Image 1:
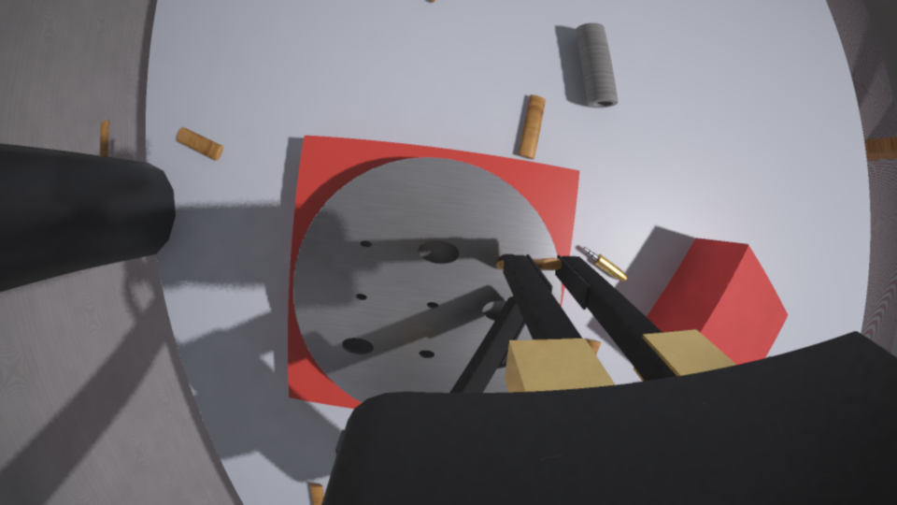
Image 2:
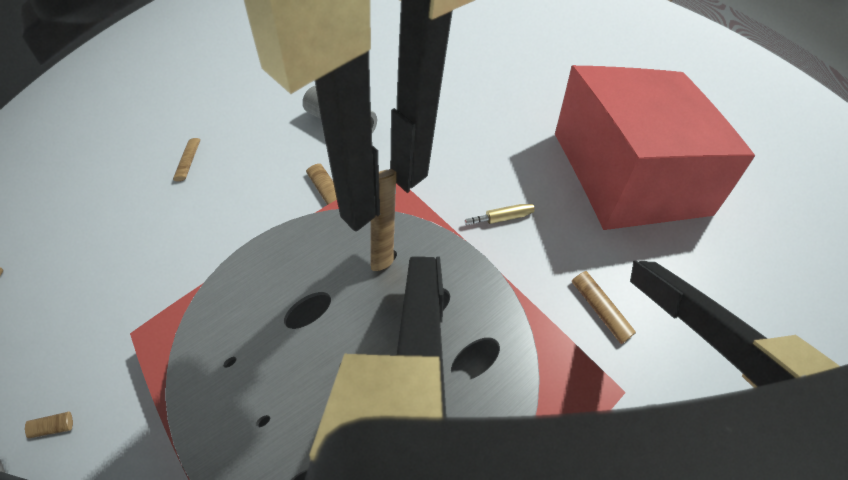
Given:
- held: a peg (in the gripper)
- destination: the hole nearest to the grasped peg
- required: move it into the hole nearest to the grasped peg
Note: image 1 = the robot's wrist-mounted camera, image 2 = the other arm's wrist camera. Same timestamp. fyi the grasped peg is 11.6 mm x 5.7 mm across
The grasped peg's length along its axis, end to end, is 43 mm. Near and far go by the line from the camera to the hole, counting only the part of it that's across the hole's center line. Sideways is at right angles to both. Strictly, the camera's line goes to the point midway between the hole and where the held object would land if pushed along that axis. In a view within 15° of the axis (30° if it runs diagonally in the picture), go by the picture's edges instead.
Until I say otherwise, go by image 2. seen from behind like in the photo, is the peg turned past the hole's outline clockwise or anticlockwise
anticlockwise
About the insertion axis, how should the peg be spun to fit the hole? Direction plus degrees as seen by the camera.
CW 5°
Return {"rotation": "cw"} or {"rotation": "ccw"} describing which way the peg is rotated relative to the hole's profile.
{"rotation": "ccw"}
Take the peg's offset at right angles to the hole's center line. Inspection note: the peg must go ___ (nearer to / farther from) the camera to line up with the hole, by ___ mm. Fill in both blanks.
Farther from, 3.9 mm
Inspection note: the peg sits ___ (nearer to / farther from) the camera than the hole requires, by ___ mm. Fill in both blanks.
Nearer to, 3.9 mm
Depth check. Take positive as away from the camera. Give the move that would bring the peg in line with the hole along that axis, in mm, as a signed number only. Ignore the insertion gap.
+3.9
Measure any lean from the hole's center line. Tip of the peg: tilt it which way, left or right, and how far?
8° to the right
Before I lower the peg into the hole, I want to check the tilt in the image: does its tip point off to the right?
No
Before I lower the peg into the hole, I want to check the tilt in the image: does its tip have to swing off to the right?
Yes
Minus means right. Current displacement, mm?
1.1 mm
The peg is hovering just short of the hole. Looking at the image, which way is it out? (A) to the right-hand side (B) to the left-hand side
B
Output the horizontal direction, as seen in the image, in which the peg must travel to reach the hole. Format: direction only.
right
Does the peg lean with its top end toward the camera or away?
away
